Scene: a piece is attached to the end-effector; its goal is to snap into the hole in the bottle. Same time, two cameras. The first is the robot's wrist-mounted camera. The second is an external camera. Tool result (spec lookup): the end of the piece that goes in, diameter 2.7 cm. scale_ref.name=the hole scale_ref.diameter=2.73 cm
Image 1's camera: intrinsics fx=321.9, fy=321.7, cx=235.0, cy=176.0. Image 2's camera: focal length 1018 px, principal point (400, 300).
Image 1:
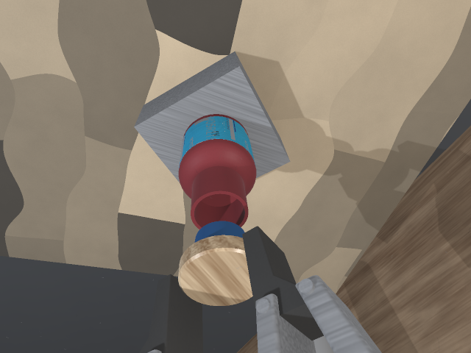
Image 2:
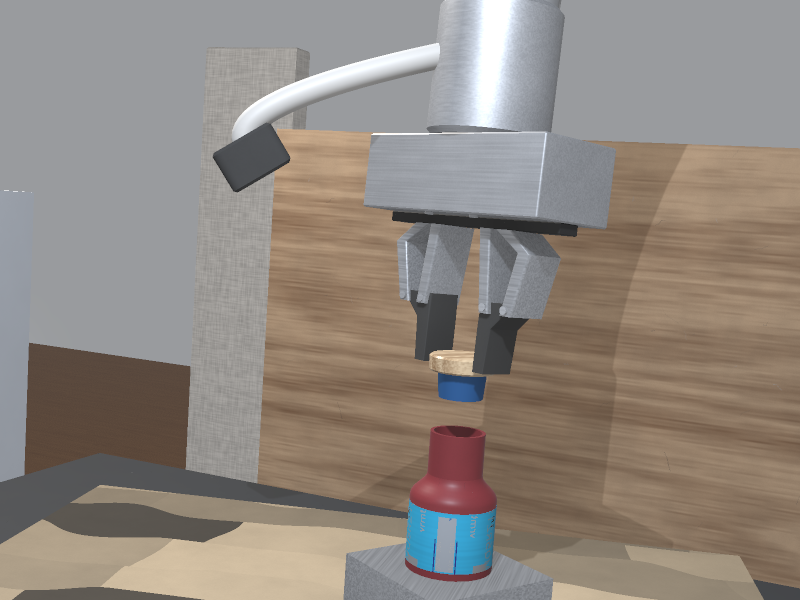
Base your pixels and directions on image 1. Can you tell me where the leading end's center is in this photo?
(220, 240)
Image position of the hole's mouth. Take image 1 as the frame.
(219, 214)
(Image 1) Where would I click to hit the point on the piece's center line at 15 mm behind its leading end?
(222, 264)
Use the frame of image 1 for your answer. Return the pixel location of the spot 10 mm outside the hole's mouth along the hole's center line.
(220, 227)
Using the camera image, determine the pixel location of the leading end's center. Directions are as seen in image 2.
(460, 397)
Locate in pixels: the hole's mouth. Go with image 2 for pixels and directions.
(458, 431)
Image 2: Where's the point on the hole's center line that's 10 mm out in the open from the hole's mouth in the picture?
(459, 414)
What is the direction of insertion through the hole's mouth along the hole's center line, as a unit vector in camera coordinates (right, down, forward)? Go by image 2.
[-0.07, 0.99, 0.09]
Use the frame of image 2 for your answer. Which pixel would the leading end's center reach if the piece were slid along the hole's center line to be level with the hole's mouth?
(458, 431)
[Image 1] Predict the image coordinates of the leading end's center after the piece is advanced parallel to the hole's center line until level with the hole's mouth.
(219, 214)
